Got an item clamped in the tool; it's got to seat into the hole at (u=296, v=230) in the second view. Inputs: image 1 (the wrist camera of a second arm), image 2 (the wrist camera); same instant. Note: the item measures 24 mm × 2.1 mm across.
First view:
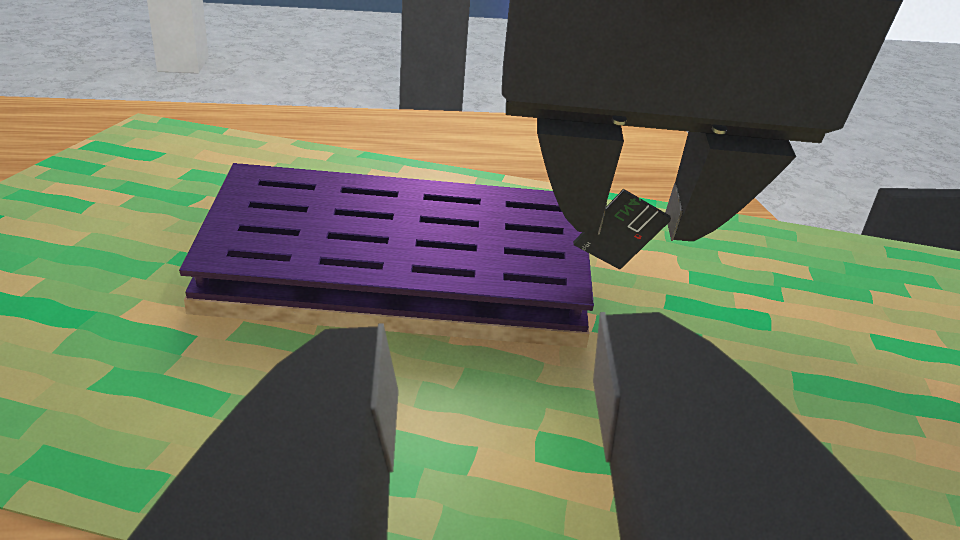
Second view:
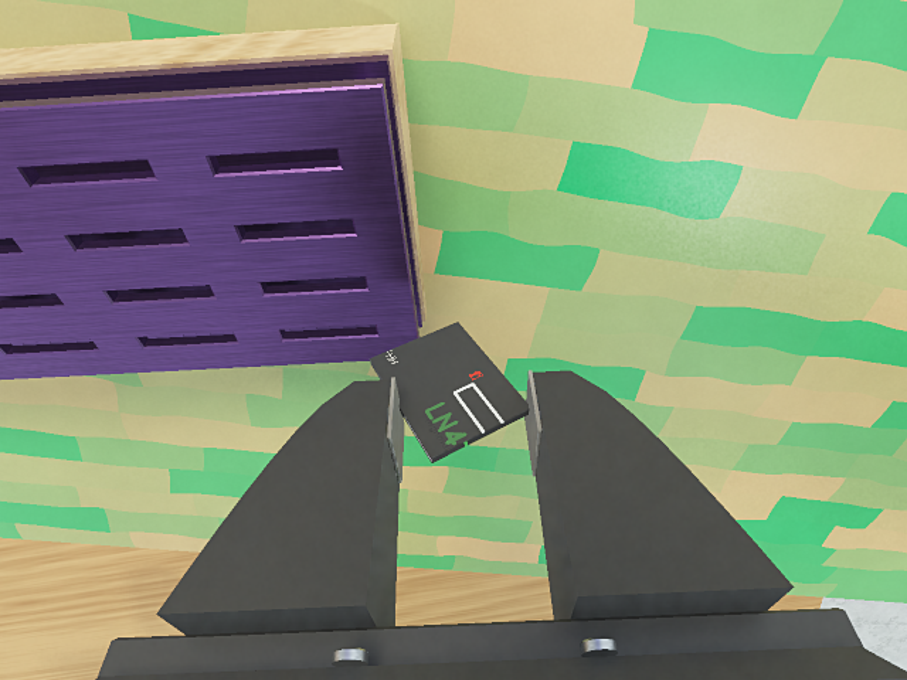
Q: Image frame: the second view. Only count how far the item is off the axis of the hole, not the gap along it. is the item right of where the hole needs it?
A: yes

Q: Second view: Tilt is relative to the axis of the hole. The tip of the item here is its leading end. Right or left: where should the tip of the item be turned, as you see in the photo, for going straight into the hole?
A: right

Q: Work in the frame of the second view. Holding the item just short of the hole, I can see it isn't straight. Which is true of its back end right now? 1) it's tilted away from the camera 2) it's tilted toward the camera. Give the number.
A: 2

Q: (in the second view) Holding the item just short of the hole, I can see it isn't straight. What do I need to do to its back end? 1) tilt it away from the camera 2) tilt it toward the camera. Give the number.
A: 1

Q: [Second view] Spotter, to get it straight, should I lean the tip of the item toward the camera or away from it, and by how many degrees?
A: Toward the camera, 10°

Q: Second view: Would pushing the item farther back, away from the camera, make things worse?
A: Yes

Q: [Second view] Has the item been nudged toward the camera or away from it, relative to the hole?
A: Away from it
